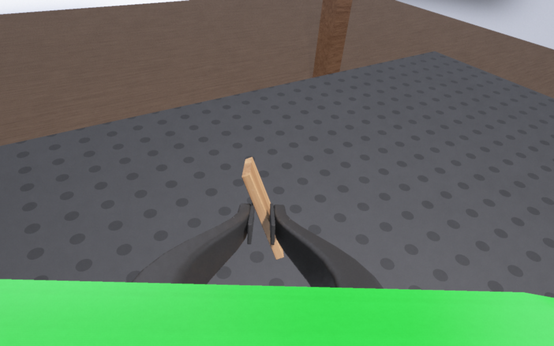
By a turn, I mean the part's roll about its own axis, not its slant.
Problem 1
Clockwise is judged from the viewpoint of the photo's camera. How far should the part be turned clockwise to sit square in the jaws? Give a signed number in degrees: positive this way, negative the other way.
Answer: 23
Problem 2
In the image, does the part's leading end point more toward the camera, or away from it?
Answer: away
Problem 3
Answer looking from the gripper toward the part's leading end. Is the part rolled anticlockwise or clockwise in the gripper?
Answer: anticlockwise
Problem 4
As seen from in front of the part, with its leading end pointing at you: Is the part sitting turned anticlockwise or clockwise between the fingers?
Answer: clockwise
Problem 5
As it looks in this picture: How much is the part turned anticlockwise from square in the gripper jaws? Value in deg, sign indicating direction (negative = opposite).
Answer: 23
